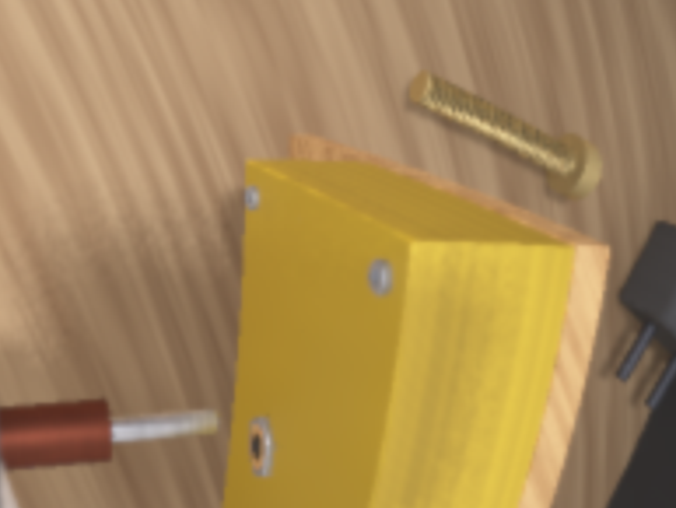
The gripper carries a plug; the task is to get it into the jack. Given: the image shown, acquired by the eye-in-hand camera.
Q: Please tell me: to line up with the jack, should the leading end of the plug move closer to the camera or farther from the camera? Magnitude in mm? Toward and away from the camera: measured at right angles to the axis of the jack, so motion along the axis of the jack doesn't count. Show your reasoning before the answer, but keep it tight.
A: Tip at [216, 420], jack at [256, 446]
Gap along the axis ≈ 7.4 mm
Pushed straight in, it lands at [260, 418]
Its miss has a component of 4.6 px closer to the camera
Scale that way ≈ 1.93 px/mm
Offset = 4.6 / 1.93 = 2.4 mm
Answer: farther, 2.4 mm
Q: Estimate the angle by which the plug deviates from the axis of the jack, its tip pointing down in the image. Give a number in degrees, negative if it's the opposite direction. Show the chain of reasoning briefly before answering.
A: Tip at [216, 420]
30 mm back along its center line: [30, 436]
If it were straight, that would be at [29, 429]
The difference has a component of 7.1 px down in the image
At about 6.46 px/mm, that's 7.1 / 6.46 = 1.1 mm
Its back end leans asin(1.1 / 30) = 2° that way, so its tip points up in the image
Answer: -2
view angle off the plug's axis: 73 deg
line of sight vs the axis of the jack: 72 deg
